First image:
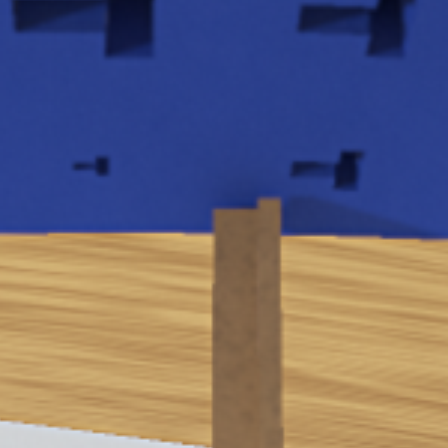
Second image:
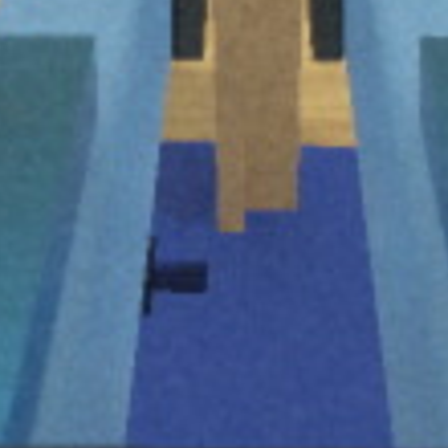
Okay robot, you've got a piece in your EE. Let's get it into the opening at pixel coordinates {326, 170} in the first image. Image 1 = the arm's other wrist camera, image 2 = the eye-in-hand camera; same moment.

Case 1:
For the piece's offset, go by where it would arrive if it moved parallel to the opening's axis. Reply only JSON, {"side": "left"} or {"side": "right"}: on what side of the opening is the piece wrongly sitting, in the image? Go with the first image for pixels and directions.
{"side": "left"}
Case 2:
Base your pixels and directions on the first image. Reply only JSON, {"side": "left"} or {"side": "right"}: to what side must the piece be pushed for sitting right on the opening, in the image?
{"side": "right"}
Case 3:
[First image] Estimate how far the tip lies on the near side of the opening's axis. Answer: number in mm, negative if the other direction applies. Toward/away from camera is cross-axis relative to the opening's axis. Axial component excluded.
-7
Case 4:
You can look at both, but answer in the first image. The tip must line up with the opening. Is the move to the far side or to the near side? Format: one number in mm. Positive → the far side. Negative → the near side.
-7
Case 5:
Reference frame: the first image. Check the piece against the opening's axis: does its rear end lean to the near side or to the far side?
far side
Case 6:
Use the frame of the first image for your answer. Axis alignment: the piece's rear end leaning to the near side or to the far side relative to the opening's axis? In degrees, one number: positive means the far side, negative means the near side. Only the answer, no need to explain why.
3
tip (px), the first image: [246, 214]
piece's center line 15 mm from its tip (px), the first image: [246, 330]
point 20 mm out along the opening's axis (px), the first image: [333, 325]
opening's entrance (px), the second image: [165, 275]
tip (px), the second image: [258, 197]
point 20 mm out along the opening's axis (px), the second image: [155, 172]
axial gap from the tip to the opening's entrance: 1 mm
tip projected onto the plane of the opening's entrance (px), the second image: [258, 203]
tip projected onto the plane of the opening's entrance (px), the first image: [246, 205]
